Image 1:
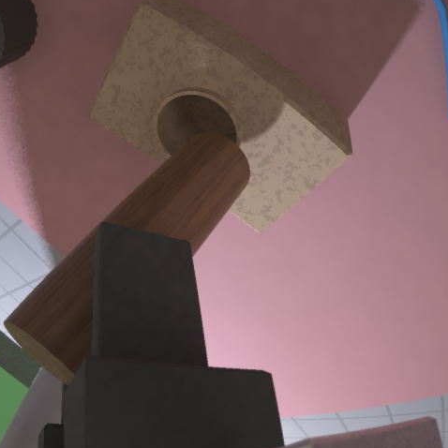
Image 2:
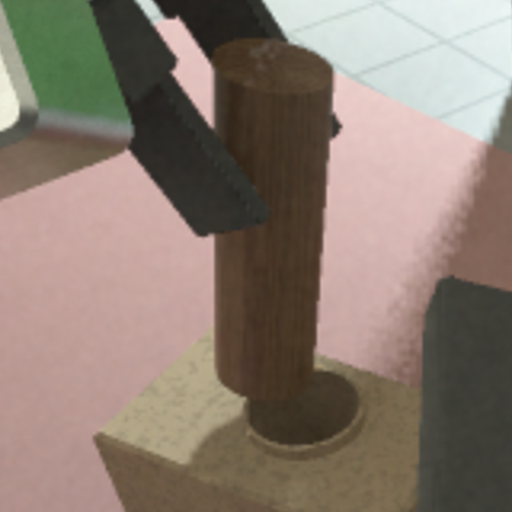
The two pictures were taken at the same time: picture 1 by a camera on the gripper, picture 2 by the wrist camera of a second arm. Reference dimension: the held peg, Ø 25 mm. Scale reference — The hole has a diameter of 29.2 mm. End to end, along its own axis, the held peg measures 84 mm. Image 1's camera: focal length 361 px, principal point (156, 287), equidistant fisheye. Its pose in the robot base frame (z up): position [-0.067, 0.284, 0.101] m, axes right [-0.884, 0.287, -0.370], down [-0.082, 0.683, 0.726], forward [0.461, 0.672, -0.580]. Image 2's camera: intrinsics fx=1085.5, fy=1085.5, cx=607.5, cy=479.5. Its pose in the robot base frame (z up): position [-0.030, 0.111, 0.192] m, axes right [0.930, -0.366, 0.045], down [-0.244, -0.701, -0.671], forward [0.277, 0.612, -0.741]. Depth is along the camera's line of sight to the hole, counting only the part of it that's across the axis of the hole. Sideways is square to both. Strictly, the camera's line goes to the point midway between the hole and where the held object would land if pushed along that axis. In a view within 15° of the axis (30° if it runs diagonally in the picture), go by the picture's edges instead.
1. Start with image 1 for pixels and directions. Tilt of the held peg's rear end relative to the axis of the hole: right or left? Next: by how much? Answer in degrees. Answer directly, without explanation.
9° left
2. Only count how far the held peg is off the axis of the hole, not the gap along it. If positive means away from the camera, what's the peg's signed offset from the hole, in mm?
+3.1 mm
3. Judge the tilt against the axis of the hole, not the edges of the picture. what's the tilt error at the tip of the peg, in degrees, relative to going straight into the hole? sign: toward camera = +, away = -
+7°
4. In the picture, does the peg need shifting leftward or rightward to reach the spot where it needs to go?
It needs shifting leftward.
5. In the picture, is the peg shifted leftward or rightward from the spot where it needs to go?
It's shifted rightward.
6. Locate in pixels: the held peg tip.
(216, 165)
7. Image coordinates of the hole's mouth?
(195, 132)
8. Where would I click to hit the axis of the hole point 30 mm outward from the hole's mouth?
(165, 175)
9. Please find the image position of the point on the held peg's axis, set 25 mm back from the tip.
(179, 205)
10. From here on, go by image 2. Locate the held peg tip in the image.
(265, 369)
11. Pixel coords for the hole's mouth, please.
(303, 406)
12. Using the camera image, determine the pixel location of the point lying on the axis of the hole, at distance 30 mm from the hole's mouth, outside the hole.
(283, 317)
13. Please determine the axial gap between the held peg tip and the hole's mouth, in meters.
0.0065
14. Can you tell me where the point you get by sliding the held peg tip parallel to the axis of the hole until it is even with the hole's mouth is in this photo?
(269, 387)
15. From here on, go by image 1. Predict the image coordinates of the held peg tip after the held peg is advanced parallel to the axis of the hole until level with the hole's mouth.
(220, 156)
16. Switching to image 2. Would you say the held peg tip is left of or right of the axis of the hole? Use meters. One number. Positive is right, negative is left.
-0.0074
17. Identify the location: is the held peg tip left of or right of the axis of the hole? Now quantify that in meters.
0.0074 m left
